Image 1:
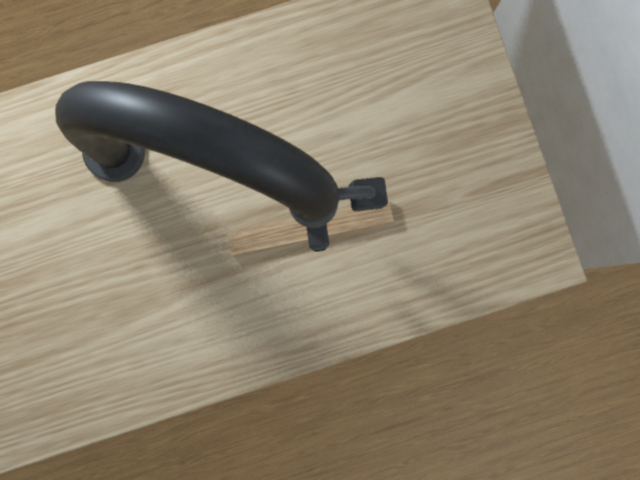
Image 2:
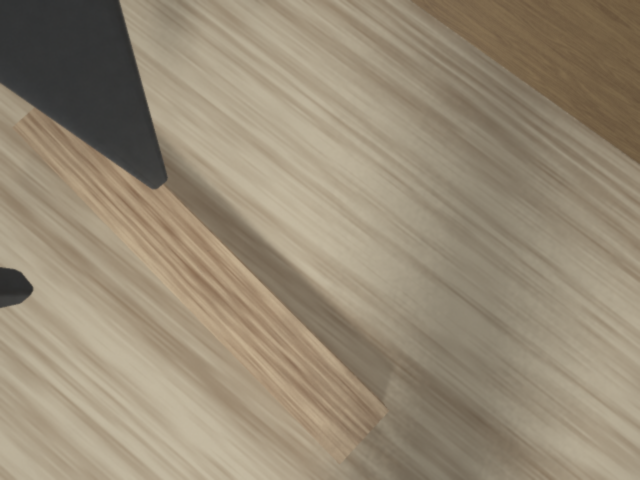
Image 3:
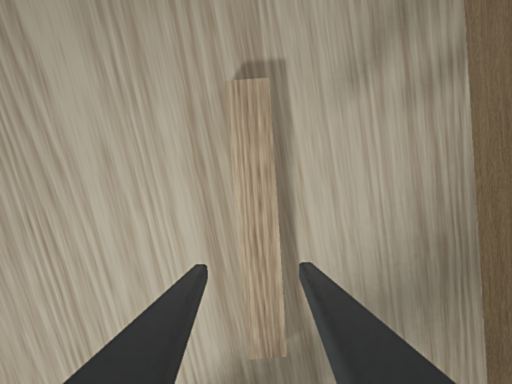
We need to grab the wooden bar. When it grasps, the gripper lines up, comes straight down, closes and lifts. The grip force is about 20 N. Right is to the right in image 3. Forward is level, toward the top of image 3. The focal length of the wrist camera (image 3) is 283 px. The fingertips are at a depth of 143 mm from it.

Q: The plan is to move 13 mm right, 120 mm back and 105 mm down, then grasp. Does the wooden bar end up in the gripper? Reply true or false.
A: true

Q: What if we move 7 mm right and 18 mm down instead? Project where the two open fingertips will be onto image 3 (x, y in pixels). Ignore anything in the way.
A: [225, 258] and [306, 256]

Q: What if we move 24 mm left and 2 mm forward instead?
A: [159, 268] and [251, 266]
